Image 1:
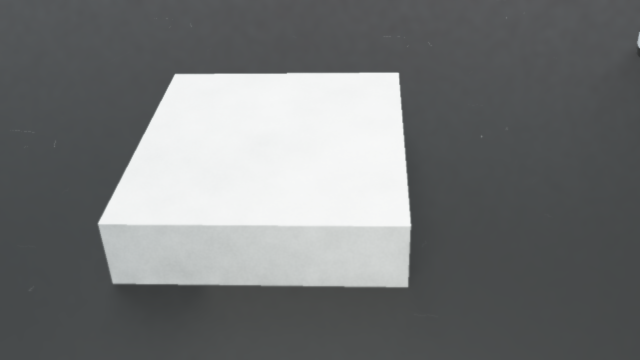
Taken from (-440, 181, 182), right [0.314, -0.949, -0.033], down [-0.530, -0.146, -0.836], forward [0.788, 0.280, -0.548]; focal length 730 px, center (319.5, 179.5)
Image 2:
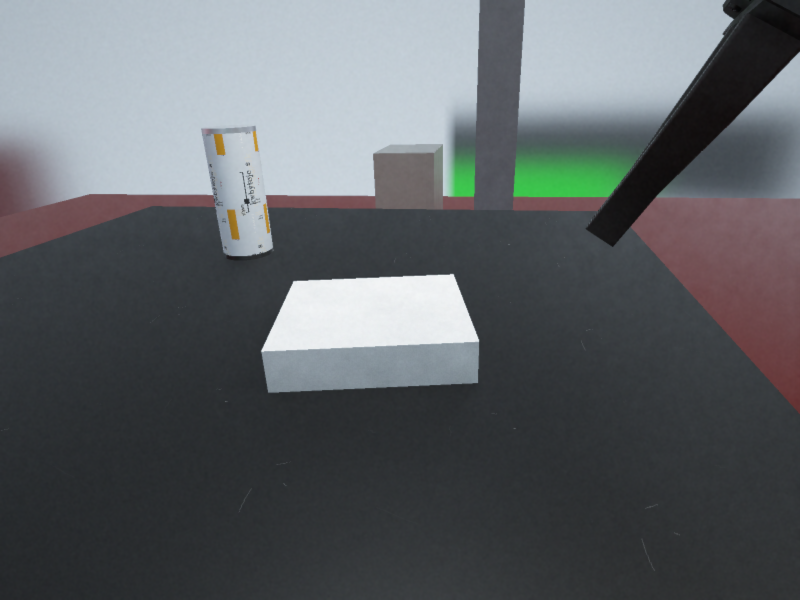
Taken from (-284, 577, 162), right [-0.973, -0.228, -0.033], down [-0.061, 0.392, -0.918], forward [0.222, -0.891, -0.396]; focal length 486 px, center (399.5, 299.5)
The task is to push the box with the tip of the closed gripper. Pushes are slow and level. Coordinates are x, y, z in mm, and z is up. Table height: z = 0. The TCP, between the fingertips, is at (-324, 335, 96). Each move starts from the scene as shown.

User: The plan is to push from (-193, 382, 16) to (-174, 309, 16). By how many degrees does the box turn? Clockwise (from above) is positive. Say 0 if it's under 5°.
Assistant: 20

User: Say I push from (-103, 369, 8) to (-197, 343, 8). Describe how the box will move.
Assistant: It slides, and turns counterclockwise by about 35° (seen from above).

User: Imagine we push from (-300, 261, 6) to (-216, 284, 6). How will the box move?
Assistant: It slides along with almost no turn.

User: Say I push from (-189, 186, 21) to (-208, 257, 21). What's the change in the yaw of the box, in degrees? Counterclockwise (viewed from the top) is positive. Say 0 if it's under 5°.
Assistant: -17

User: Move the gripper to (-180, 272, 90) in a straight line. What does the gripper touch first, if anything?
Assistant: Nothing

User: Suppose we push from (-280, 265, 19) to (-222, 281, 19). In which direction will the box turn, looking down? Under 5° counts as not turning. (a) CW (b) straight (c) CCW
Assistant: b

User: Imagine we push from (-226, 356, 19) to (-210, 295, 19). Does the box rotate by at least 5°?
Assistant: Yes.

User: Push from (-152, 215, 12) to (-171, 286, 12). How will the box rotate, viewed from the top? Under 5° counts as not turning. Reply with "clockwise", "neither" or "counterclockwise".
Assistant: counterclockwise

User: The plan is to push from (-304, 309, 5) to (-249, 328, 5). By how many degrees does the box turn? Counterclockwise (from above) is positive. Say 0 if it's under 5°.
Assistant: -13

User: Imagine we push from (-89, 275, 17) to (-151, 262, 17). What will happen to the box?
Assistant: It slides, and turns clockwise by about 20° (seen from above).

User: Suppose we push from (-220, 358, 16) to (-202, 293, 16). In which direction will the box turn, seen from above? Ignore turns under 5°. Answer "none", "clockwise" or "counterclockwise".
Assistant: counterclockwise

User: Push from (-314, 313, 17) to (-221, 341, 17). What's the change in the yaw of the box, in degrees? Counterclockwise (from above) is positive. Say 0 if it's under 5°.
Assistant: -26

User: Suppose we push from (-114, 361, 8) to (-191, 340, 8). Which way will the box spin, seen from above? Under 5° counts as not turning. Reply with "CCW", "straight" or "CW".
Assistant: CCW
